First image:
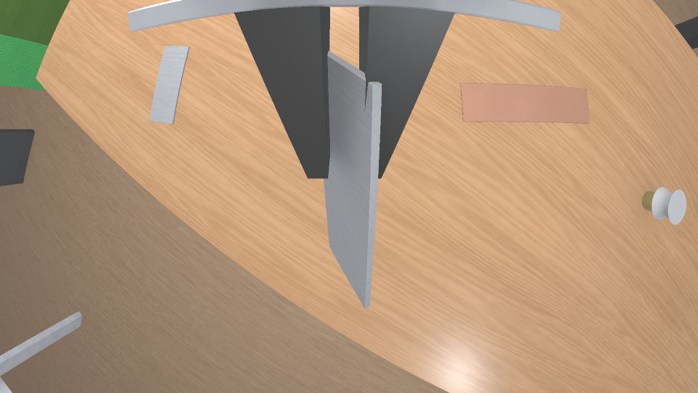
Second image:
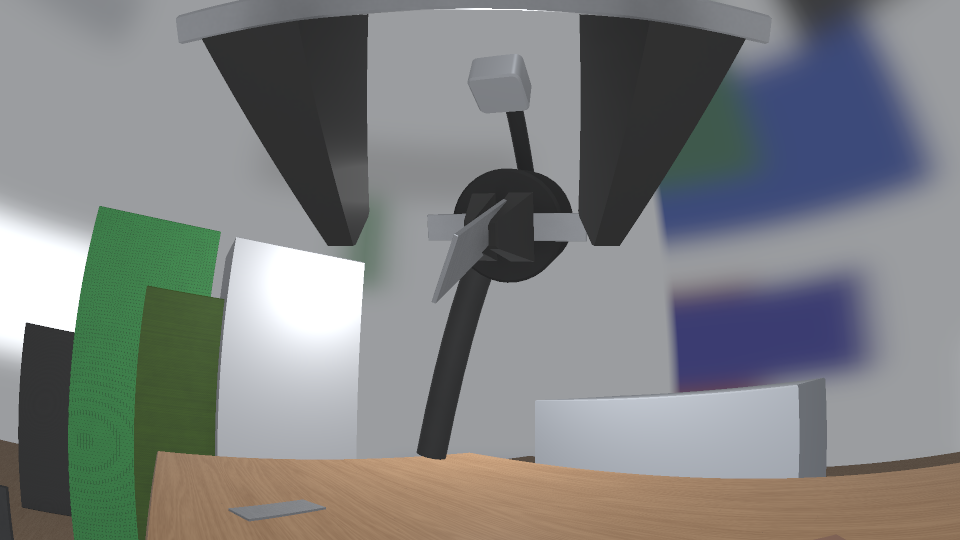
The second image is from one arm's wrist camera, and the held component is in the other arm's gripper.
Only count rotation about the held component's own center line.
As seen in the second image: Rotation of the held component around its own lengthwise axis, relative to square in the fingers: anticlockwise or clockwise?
clockwise
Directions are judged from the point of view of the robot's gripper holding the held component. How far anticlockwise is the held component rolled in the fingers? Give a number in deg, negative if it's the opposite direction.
24
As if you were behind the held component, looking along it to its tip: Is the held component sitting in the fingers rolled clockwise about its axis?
no
